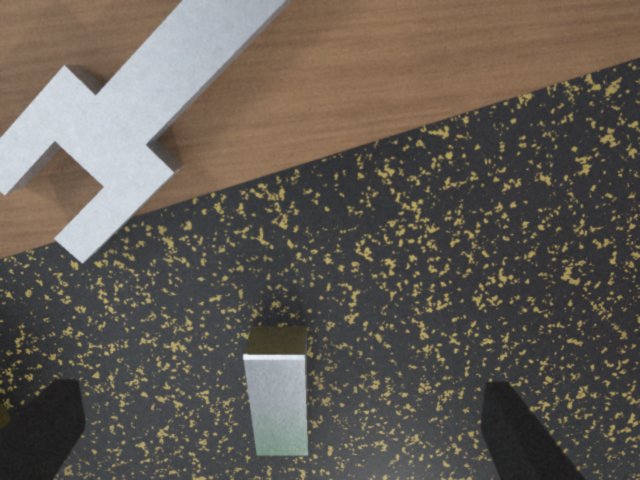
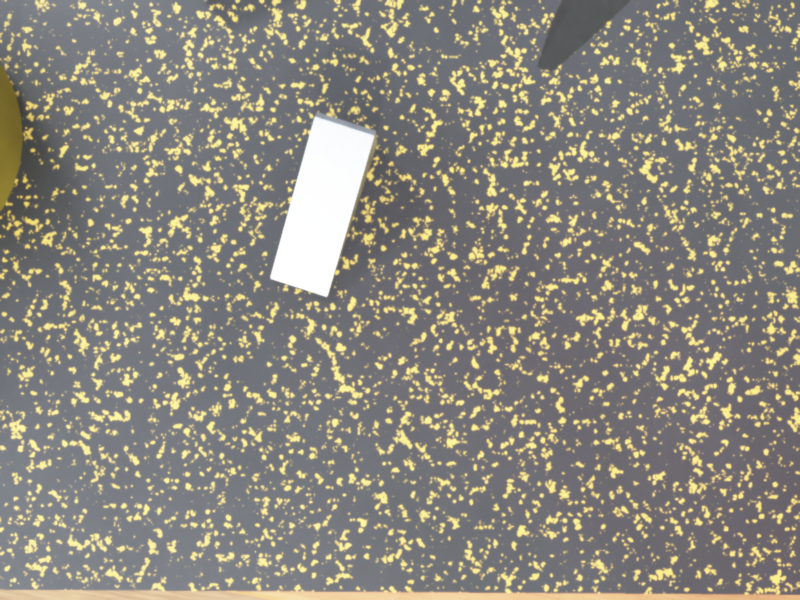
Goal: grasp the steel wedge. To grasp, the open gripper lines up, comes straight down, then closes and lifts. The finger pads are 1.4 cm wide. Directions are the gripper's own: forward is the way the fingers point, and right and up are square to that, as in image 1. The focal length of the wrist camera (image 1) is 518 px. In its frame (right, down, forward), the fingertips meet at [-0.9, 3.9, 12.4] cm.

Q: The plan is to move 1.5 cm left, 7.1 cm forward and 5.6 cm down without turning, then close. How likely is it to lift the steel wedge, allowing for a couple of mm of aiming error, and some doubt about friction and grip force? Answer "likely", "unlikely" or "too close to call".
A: too close to call

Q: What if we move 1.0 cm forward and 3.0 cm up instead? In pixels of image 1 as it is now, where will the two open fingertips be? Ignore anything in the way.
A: [82, 269] and [483, 270]

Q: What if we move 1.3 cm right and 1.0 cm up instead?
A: [129, 366] and [541, 368]

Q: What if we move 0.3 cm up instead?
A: [80, 391] and [484, 393]

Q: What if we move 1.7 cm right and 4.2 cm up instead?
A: [131, 236] and [582, 237]

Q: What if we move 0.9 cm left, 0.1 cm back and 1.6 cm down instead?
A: [52, 460] and [440, 463]
